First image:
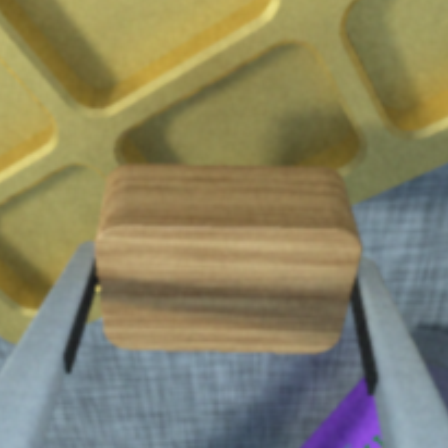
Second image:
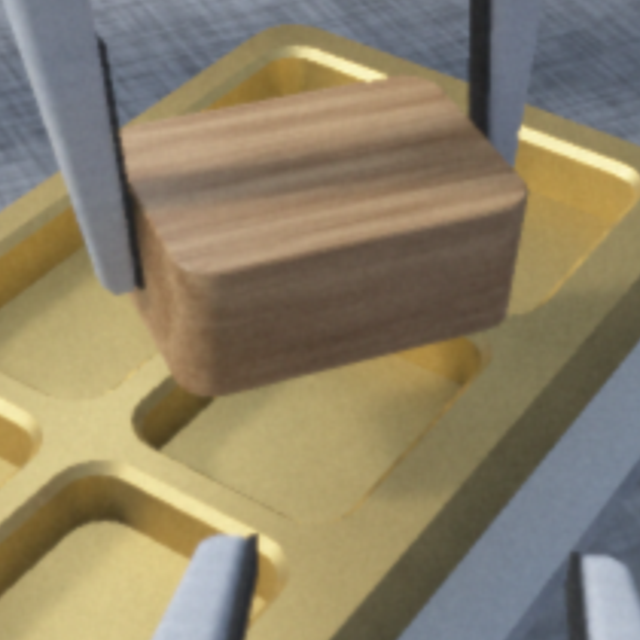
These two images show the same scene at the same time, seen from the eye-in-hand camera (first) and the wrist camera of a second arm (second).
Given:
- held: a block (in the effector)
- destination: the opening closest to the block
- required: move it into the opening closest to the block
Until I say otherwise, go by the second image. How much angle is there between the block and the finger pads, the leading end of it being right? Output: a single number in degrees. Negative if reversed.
-4

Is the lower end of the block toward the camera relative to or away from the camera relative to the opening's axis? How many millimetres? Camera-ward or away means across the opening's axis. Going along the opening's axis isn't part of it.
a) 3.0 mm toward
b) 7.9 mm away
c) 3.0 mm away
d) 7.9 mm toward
d

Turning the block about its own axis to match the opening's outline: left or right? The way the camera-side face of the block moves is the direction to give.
right

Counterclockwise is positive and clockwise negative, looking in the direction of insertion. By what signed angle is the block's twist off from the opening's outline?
-33°

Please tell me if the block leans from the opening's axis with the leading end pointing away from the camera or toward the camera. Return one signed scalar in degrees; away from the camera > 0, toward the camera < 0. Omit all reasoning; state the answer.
0

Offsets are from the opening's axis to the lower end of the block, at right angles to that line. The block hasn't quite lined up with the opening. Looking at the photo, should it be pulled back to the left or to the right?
It should be pulled back to the right.

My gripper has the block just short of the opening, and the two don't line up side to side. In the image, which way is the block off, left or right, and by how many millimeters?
Left, 2.2 mm
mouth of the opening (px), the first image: [239, 151]
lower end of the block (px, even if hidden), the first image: [222, 230]
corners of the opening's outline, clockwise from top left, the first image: [109, 145], [302, 35], [369, 158], [191, 242]
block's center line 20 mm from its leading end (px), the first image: [224, 284]
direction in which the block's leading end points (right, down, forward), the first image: [0.03, -0.67, 0.74]
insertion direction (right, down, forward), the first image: [0.03, -0.67, 0.74]
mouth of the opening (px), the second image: [317, 383]
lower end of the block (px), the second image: [309, 288]
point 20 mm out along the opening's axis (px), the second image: [322, 296]
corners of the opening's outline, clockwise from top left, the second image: [123, 425], [309, 261], [497, 343], [326, 529]
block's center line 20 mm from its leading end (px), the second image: [315, 186]
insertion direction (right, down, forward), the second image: [-0.04, 0.67, 0.74]
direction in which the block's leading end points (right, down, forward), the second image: [-0.04, 0.67, 0.74]
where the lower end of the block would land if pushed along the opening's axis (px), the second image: [303, 410]
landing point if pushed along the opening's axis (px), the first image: [219, 169]
